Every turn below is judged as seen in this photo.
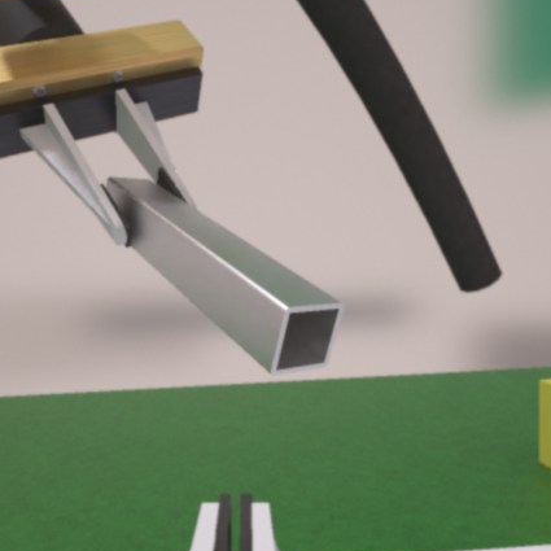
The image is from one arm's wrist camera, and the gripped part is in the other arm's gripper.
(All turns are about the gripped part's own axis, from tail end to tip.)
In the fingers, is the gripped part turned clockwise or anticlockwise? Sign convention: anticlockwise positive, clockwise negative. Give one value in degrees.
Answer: -17.8

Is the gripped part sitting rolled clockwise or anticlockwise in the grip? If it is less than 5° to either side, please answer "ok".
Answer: clockwise
